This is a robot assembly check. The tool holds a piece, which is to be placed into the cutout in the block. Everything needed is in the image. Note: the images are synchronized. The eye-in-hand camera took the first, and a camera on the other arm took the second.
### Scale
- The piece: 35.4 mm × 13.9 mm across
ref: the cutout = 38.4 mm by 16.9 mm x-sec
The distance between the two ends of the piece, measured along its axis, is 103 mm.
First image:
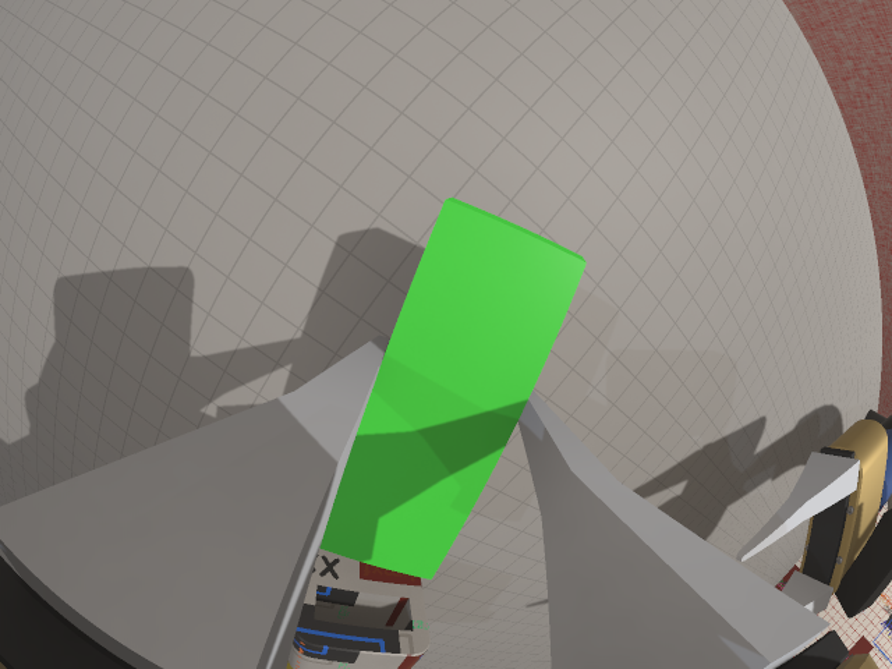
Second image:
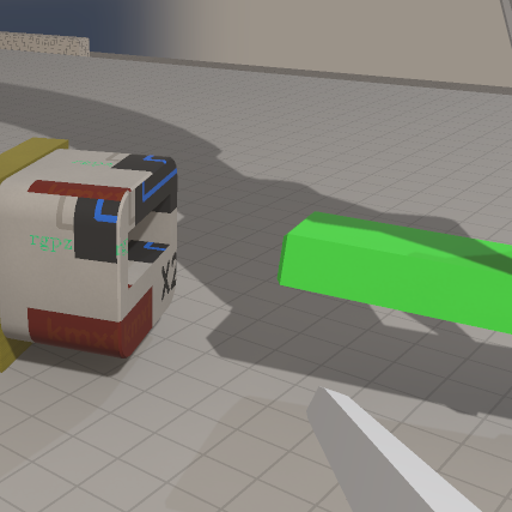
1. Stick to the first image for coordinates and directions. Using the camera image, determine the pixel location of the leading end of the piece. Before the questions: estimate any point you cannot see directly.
(376, 553)
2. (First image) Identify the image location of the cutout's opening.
(364, 609)
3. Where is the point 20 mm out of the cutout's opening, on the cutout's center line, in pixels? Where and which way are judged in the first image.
(375, 584)
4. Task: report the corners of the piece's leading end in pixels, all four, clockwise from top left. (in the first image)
(330, 526), (425, 554), (426, 578), (323, 549)
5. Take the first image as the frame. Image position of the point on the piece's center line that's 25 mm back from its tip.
(401, 497)
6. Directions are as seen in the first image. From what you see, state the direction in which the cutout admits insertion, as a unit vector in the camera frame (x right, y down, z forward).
[-0.33, 0.91, 0.23]
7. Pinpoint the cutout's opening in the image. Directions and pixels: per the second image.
(150, 239)
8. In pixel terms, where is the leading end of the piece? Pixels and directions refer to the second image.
(294, 245)
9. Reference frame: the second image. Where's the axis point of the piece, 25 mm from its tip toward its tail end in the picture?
(388, 263)
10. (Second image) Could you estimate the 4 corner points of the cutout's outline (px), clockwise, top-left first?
(127, 233), (170, 193), (170, 244), (128, 289)
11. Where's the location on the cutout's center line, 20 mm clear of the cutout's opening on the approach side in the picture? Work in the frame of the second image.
(217, 246)
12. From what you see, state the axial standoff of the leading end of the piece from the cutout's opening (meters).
0.040
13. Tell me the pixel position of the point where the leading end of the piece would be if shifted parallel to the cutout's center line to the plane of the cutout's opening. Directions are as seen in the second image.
(155, 229)
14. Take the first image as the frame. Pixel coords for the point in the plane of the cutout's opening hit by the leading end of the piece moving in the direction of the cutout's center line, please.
(353, 611)
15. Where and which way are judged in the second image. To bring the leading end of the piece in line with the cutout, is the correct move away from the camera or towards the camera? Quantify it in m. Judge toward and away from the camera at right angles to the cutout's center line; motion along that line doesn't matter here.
0.003 m towards
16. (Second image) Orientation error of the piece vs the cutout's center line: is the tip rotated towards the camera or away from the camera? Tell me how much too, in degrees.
1.4° away
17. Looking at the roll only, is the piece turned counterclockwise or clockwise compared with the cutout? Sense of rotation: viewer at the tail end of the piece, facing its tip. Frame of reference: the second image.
clockwise
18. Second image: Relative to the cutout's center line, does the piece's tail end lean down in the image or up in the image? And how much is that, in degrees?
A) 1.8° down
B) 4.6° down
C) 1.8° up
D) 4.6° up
B
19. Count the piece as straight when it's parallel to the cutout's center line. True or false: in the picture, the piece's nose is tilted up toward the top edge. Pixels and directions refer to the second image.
True
